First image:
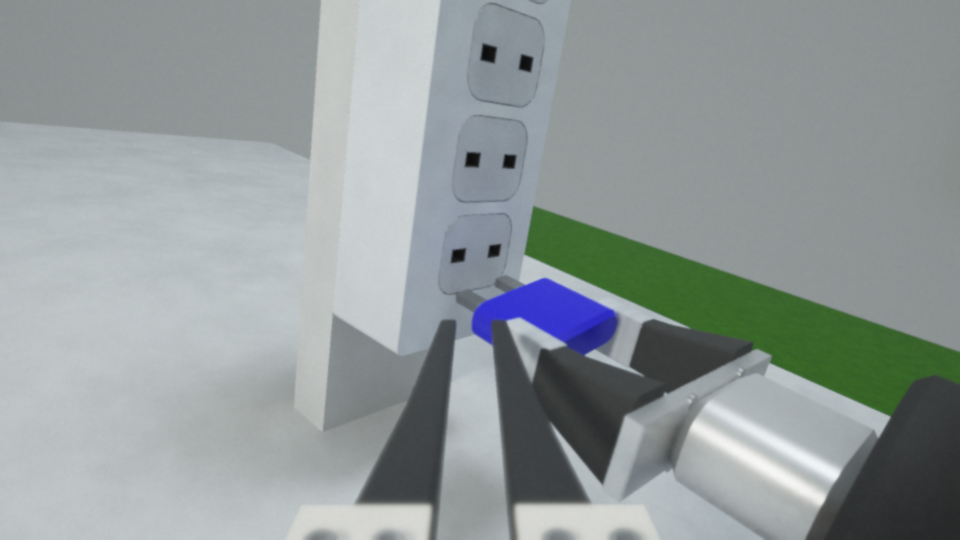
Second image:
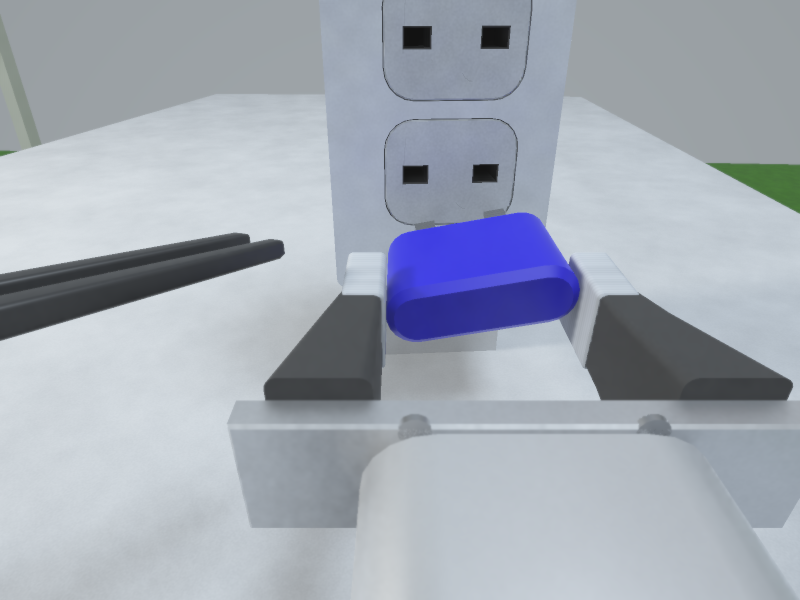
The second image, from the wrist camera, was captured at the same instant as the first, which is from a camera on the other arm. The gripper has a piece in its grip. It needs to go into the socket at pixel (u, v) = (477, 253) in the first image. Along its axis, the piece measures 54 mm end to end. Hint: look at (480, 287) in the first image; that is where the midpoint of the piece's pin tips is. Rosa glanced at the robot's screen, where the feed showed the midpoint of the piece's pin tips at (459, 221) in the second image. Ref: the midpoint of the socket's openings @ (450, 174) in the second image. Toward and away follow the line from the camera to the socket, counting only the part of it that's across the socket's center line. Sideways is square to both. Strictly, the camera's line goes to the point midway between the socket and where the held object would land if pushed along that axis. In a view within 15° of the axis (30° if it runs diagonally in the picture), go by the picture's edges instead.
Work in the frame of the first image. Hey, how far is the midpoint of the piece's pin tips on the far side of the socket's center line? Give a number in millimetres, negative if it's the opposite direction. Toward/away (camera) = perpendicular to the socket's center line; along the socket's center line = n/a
8.3
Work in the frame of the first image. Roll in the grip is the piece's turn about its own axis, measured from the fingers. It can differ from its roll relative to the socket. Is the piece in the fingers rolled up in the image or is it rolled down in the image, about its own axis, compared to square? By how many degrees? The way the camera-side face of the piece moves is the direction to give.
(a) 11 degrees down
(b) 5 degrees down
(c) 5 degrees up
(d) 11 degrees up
a
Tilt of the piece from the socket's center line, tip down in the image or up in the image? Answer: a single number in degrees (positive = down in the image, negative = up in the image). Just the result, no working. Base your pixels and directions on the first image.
-4
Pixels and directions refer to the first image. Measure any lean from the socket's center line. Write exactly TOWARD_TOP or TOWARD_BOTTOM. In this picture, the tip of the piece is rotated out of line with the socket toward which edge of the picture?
TOWARD_TOP
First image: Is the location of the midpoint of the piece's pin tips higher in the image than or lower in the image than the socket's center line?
Lower
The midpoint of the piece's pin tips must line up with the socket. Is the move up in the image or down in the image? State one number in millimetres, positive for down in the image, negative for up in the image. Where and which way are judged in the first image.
-12.5
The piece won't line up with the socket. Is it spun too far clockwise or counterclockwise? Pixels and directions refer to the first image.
It's spun 11° too far counterclockwise.
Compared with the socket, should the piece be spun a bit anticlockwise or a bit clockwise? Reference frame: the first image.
clockwise
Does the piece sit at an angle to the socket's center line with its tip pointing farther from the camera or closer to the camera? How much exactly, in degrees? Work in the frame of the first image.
Farther, 3 degrees
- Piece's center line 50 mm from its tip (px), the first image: (573, 339)
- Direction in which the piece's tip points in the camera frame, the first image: [-0.67, -0.35, 0.65]
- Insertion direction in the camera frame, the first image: [-0.73, -0.30, 0.62]
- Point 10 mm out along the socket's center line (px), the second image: (455, 182)
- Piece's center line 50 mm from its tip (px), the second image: (480, 300)
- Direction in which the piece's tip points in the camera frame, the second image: [0.00, -0.51, 0.86]
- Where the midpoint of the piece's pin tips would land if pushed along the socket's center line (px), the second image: (458, 218)
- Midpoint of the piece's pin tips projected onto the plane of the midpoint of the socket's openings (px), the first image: (476, 285)
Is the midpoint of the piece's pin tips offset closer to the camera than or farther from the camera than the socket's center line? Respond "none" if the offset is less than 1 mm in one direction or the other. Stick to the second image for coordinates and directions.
Farther
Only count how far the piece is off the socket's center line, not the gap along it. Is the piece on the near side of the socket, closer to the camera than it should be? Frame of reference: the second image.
No
